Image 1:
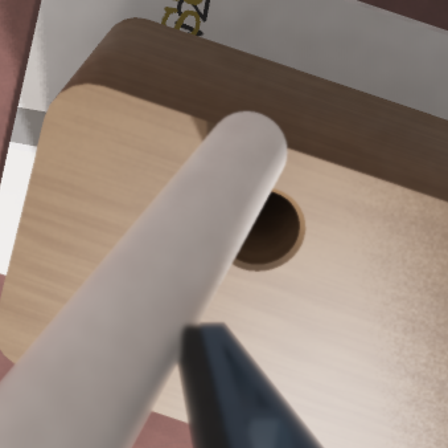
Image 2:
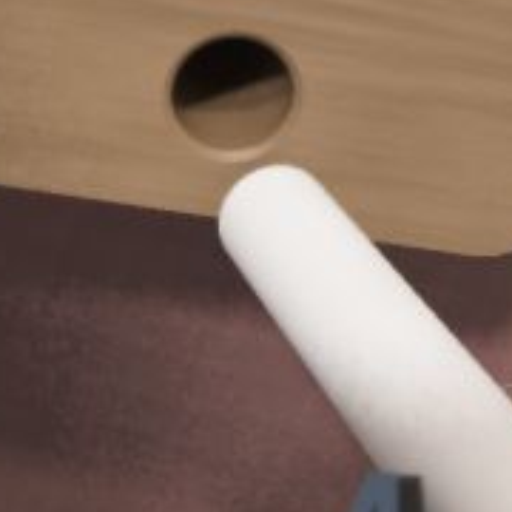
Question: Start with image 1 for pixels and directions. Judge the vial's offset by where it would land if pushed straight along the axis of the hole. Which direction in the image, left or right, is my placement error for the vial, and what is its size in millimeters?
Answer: Left, 2.0 mm
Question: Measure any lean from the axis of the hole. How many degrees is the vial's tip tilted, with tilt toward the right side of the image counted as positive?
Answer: 12°
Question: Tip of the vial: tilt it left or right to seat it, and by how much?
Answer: Left by 12°
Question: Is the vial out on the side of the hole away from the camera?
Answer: No
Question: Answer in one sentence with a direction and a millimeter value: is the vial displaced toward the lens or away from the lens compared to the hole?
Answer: It is displaced 14.7 mm toward the lens.
